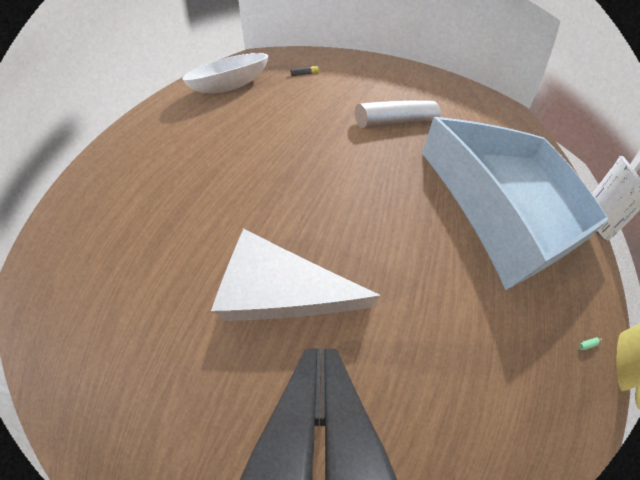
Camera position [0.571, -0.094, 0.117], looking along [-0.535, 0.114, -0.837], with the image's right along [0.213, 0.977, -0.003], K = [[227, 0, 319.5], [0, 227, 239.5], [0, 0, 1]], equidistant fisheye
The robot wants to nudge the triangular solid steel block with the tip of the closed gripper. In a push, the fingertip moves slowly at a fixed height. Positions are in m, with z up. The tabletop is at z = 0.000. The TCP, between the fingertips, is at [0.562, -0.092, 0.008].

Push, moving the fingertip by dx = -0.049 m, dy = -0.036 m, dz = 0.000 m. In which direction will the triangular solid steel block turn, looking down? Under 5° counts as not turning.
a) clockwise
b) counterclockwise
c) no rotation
a

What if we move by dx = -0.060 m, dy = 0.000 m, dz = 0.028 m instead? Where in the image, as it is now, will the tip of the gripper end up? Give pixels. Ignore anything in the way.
[293, 212]

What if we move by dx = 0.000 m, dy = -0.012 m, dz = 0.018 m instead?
[290, 353]

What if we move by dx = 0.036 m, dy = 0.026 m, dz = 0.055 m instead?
[457, 431]

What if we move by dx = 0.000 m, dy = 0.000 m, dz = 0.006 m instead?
[320, 350]
